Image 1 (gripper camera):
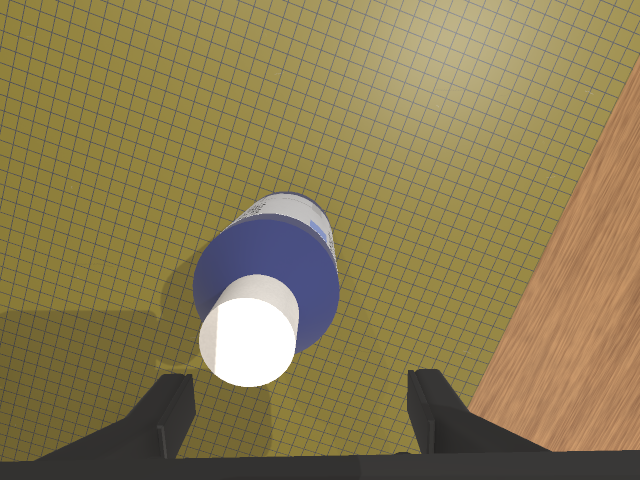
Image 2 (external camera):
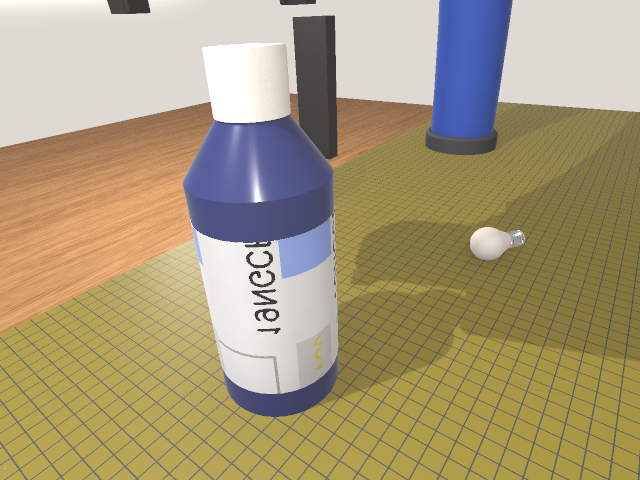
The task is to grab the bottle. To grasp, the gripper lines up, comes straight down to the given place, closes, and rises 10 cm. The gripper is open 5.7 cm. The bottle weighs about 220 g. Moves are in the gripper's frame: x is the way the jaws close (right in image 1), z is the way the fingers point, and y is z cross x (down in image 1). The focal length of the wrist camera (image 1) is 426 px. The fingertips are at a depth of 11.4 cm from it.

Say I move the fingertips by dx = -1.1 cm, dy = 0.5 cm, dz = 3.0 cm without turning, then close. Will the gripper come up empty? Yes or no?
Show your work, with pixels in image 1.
Open fingertips: (189, 359) and (357, 356)
Their height above the table: 13.2 cm
Way in: clear.
The fingers overlap it by 1.8 cm from their tips.
They meet a corner or a slope.
That's too steep for friction to hold.
Answer: Yes

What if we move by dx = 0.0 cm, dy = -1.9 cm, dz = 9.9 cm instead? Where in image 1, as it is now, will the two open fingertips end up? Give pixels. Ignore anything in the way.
(249, 242) and (367, 240)

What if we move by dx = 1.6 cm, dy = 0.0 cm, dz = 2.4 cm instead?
(265, 350) and (441, 347)

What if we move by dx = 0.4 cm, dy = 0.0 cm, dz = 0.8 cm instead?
(214, 377) and (413, 374)

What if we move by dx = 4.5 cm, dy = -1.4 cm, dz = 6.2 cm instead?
(347, 273) and (488, 270)

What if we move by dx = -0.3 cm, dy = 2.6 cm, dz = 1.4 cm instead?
(204, 443) and (387, 440)

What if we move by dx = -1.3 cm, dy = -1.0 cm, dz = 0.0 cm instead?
(141, 360) and (357, 356)
